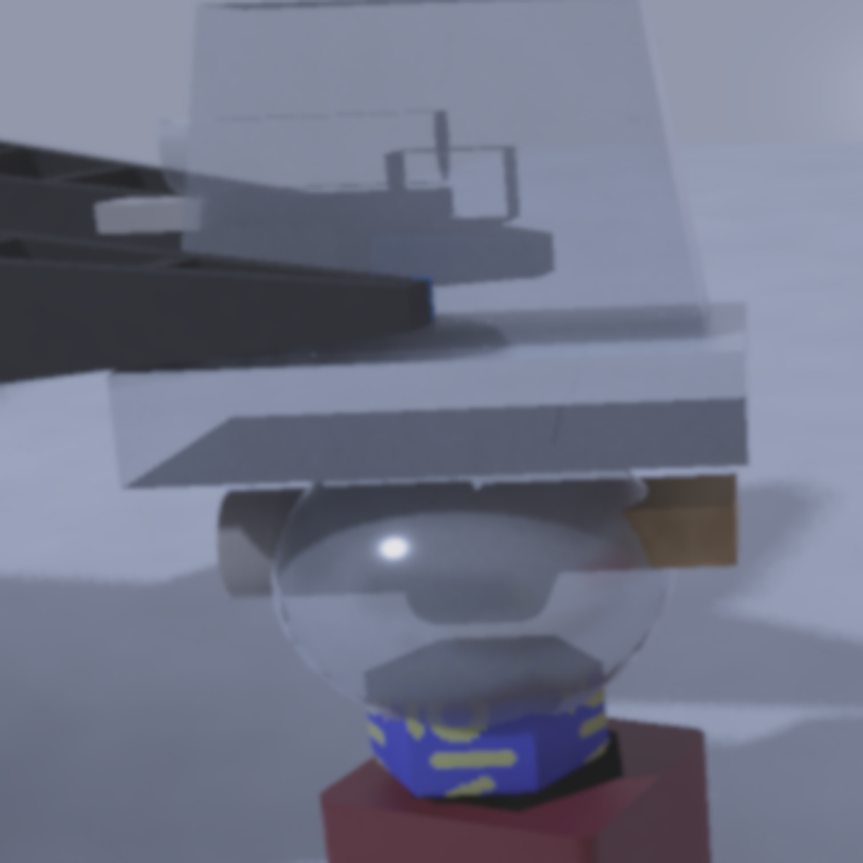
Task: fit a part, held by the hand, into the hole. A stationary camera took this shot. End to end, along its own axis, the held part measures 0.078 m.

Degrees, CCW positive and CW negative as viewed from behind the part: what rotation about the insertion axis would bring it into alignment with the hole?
-23°
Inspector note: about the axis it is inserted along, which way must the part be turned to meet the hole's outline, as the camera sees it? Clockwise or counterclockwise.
clockwise
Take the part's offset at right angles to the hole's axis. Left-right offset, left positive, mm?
3 mm
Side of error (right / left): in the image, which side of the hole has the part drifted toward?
Left
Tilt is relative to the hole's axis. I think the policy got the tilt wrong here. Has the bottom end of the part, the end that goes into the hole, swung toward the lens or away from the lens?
toward
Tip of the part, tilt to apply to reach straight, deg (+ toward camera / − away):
-3°
